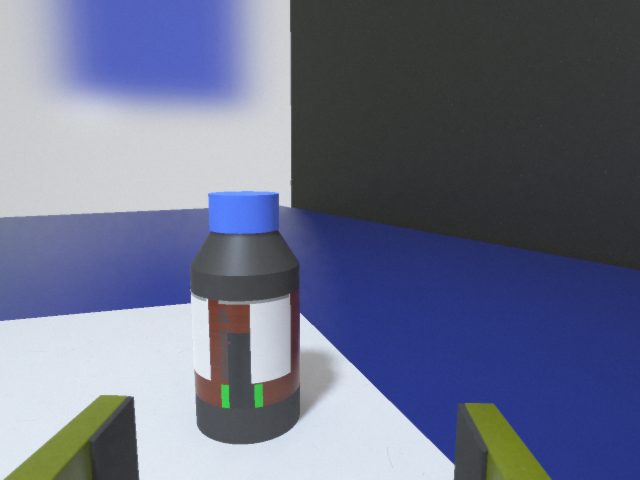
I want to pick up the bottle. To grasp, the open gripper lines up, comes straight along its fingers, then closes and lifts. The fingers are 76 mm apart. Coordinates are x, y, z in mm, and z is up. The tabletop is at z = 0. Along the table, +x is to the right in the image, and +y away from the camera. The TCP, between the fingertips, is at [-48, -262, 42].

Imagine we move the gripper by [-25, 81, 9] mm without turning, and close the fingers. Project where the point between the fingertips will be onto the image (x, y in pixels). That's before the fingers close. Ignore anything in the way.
[242, 305]

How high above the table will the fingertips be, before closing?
51 mm

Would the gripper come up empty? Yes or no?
No

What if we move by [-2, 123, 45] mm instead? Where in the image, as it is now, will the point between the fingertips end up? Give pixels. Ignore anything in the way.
[304, 207]

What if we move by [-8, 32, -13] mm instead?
[275, 420]

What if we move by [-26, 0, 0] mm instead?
[185, 442]

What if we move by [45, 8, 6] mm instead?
[475, 405]

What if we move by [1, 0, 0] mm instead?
[299, 443]
